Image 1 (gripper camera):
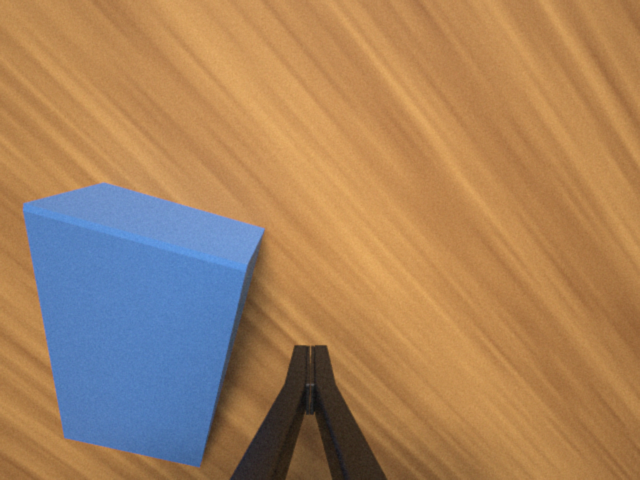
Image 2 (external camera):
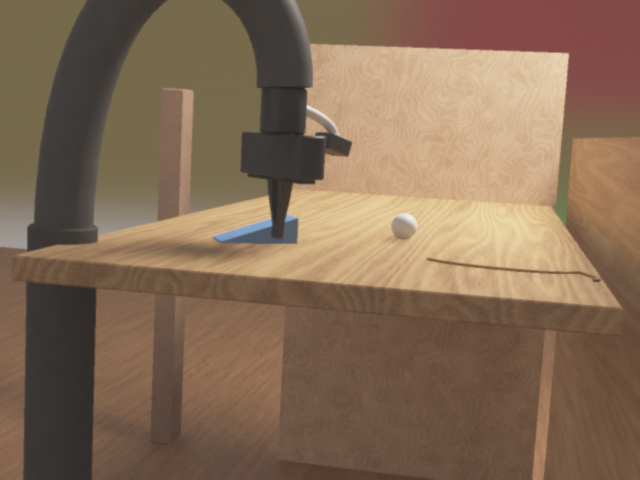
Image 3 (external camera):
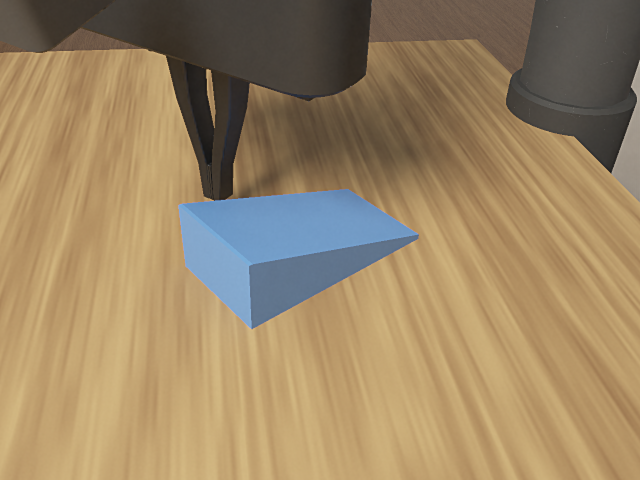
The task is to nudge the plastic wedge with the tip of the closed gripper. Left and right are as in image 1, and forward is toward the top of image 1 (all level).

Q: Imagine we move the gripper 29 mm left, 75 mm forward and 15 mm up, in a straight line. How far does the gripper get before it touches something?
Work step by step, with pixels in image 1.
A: Path of the gripper's tip: [310, 358] to [199, 146]
Height above the table: 12 mm to 28 mm
After 34 mm, a finger hits the plastic wedge at [239, 292].
Answer: About 34 mm

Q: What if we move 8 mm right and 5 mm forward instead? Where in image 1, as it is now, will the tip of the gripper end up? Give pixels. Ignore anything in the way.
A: [331, 346]

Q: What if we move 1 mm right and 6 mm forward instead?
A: [313, 343]
